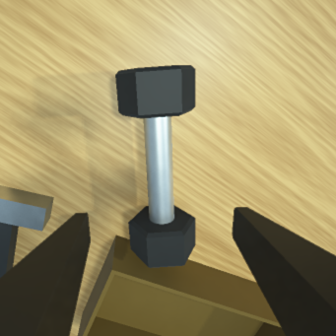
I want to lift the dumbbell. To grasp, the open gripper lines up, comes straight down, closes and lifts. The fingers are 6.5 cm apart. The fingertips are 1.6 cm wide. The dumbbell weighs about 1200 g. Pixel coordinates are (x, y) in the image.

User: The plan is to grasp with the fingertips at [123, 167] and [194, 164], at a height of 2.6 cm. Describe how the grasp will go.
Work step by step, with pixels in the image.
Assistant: Way in: clear.
The fingers overlap it by 1.5 cm from their tips.
Width at the pads: 2.4 cm
Once gripped, the pads press on it head-on.
Weight: about 1200 g
Center of mass: [159, 168], 0.1 cm horizontally from the middle of where it's gripped
The pads can hold that.
Answer: It's held firmly, and lifts cleanly.
